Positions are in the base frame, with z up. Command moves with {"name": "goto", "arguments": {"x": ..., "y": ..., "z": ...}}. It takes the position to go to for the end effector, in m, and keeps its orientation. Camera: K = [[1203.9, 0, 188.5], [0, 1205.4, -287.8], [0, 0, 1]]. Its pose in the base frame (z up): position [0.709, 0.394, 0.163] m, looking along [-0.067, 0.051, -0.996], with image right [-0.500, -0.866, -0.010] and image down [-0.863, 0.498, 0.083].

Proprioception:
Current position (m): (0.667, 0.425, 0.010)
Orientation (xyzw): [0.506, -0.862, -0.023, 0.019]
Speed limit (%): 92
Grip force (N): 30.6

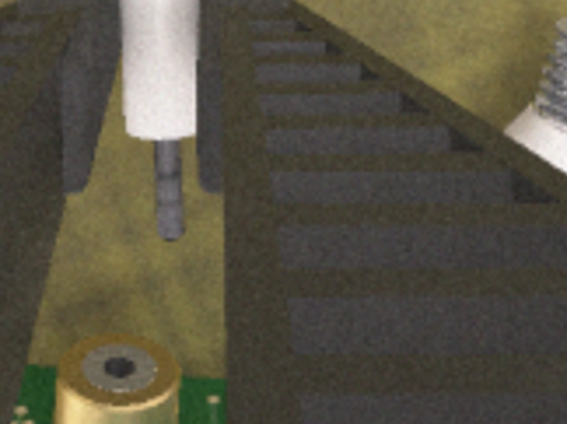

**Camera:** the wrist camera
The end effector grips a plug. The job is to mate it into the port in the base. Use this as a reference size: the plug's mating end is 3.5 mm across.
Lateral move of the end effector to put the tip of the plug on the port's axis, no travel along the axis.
{"name": "goto", "arguments": {"x": 0.670, "y": 0.429, "z": 0.018}}

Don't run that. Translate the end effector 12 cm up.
{"name": "goto", "arguments": {"x": 0.667, "y": 0.425, "z": 0.130}}
